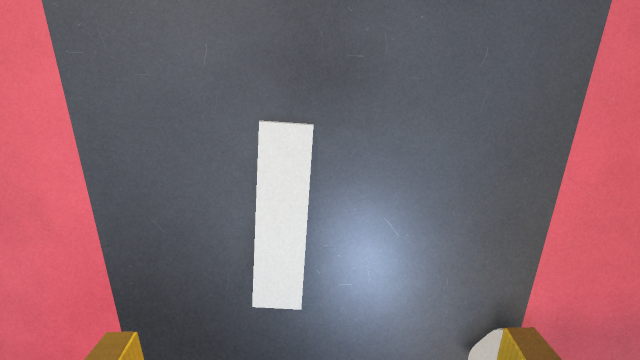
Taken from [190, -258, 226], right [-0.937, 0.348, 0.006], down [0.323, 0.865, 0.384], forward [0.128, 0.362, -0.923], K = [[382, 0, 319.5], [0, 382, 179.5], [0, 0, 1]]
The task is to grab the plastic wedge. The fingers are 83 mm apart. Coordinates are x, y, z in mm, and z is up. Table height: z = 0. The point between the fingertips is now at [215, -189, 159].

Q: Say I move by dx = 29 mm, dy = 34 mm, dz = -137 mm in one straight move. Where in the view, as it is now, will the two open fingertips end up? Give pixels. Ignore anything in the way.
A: [226, 226] and [362, 225]

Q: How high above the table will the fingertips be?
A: 22 mm

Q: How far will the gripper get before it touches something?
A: All the way
